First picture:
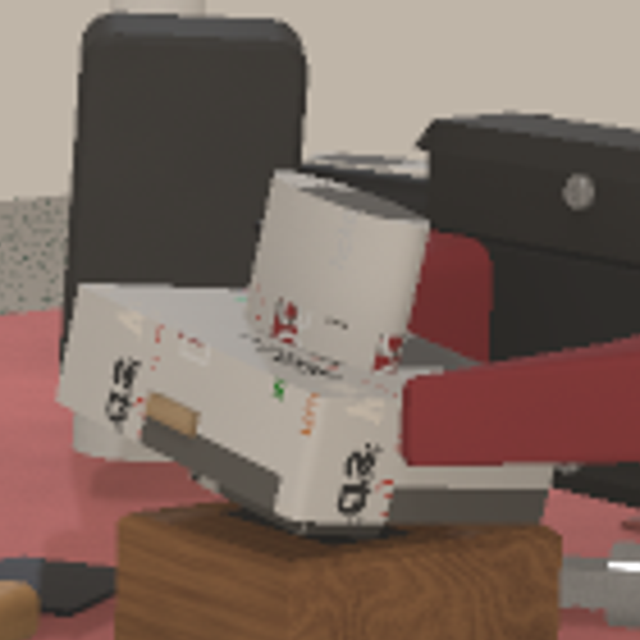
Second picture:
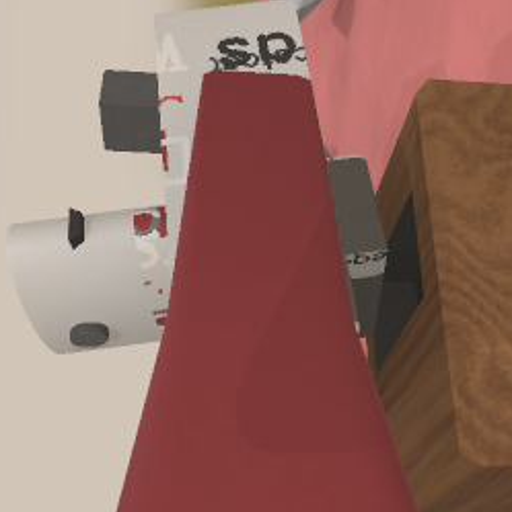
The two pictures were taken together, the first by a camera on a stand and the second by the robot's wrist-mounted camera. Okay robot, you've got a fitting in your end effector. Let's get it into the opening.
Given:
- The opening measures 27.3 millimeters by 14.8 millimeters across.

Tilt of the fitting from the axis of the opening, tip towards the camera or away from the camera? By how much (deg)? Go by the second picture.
towards, 4°
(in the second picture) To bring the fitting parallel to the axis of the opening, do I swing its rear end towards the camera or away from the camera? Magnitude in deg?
towards, 4°
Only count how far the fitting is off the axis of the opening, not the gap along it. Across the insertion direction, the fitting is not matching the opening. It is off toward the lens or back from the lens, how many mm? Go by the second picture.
Back from the lens, 2.2 mm.
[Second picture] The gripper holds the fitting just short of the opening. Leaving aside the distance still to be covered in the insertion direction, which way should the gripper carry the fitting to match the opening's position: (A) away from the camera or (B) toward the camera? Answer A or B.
B
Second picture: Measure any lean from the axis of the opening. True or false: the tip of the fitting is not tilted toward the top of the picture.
False
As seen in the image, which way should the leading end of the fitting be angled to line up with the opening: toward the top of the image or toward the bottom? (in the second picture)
bottom
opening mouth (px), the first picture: [314, 522]
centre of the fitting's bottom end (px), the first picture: [282, 507]
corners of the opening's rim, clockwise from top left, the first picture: [215, 511], [299, 500], [416, 534], [331, 546]
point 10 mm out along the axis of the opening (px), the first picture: [316, 454]
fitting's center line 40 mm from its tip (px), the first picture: [342, 236]
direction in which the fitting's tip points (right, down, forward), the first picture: [-0.15, 0.95, 0.29]
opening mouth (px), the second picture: [392, 288]
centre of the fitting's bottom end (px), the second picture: [370, 250]
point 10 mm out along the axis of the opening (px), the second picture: [319, 284]
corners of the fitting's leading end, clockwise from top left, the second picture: [365, 158], [387, 249], [374, 332], [357, 250]
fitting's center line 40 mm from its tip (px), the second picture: [81, 288]
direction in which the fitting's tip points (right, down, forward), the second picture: [0.99, -0.13, 0.03]
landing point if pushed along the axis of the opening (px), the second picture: [390, 251]
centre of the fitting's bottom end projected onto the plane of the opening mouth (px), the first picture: [282, 526]
